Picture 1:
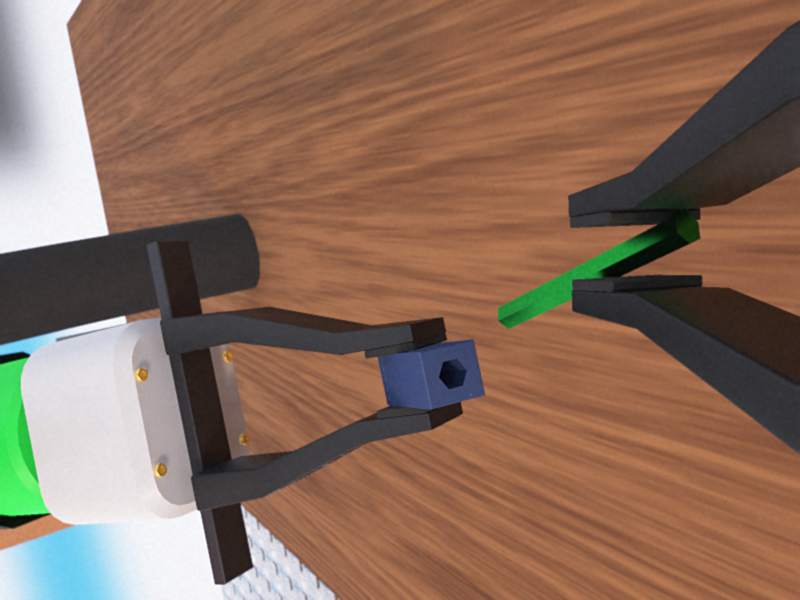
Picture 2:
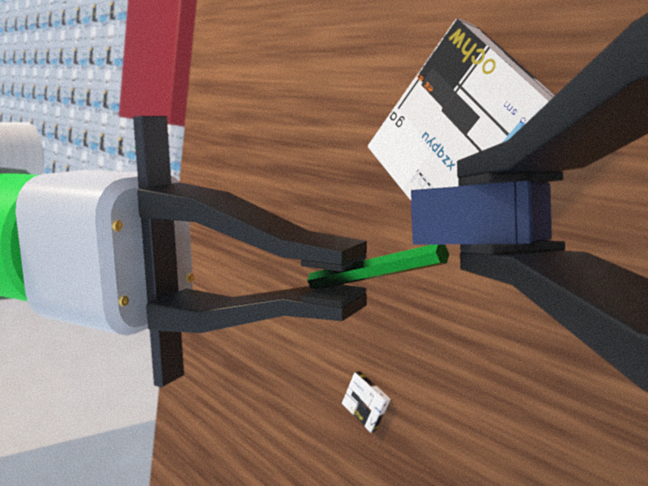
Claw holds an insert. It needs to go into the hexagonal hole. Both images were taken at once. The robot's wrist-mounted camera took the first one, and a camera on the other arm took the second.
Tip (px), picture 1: [507, 316]
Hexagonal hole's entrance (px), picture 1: [452, 373]
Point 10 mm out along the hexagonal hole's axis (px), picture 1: [469, 373]
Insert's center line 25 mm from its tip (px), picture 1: [563, 288]
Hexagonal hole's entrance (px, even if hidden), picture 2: [425, 216]
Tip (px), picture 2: [442, 253]
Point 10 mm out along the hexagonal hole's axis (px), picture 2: [396, 217]
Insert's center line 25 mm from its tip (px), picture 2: [386, 265]
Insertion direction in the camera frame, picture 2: [0.79, -0.01, -0.62]
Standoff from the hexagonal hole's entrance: 3.9 mm
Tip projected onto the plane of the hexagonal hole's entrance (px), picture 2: [453, 253]
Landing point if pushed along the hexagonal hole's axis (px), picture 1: [501, 317]

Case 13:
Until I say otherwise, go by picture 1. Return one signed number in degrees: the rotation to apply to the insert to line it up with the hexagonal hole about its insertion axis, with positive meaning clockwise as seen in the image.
10.9

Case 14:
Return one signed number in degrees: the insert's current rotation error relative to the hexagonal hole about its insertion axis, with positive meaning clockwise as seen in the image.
-10.9

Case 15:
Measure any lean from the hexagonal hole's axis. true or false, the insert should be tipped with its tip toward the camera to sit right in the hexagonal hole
false

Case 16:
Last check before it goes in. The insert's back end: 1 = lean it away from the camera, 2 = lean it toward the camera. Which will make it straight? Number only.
2

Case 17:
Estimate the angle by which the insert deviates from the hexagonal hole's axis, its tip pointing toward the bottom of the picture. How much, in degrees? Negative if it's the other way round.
11.7

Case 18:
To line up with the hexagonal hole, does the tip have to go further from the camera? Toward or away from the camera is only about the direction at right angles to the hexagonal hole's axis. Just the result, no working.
No
